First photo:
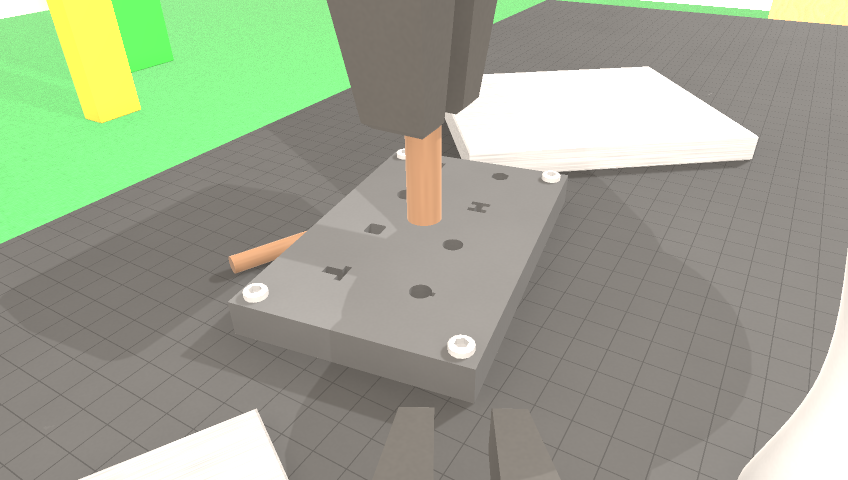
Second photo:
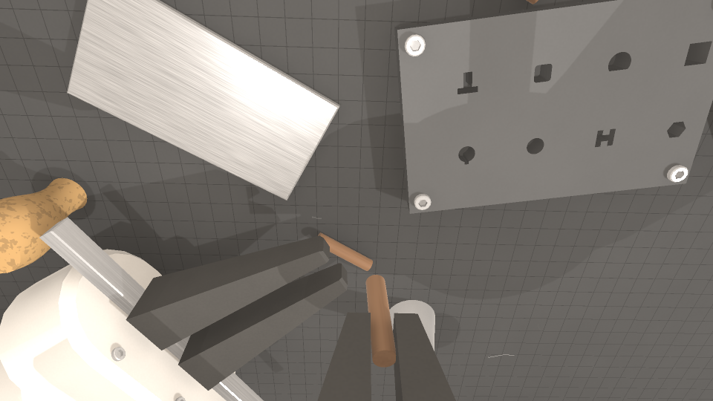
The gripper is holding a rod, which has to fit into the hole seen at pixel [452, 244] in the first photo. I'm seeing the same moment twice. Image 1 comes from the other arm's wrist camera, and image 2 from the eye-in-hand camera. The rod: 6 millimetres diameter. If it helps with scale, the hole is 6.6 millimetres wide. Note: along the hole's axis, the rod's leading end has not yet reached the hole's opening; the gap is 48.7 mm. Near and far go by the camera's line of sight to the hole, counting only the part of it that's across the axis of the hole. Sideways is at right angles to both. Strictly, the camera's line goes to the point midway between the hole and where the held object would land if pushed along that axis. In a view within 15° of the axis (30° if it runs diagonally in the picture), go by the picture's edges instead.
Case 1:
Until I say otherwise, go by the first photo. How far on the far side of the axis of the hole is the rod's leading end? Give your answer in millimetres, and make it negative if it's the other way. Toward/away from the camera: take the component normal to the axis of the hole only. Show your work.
The first photo: tip at (424, 217), hole at (452, 244)
The second photo: tip at (375, 282), hole at (535, 146)
Let g be the gap along the axis, d the offset away from the first photo's camera, and s the offset to the right in the first photo
s ≈ -6.4 mm
In the first photo it looks 4.6 mm out along the axis: 0.85 g + 0.53 d + 0.01 s = 4.6
In the second photo it looks 59.2 mm across the axis (down is positive): -0.9 d + 0.43 s = 59.2
Solving: g = 48.4 mm, d = -68.8 mm
So: -68.8
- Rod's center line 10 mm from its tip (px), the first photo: (423, 164)
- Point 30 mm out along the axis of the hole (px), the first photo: (453, 156)
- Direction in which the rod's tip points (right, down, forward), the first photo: [0.01, 0.86, 0.50]
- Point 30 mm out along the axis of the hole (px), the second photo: (573, 178)
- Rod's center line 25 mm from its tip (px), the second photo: (383, 345)
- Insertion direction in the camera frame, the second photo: [-0.01, -0.48, 0.87]
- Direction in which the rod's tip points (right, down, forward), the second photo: [-0.04, -0.47, 0.88]
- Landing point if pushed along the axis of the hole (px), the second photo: (370, 206)
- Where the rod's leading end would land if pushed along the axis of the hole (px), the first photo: (427, 412)
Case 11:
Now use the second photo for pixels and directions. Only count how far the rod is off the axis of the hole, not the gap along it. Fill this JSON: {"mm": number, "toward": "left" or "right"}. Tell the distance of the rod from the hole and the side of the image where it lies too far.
{"mm": 68.4, "toward": "left"}
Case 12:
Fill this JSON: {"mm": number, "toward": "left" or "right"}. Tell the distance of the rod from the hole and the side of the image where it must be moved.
{"mm": 68.4, "toward": "right"}
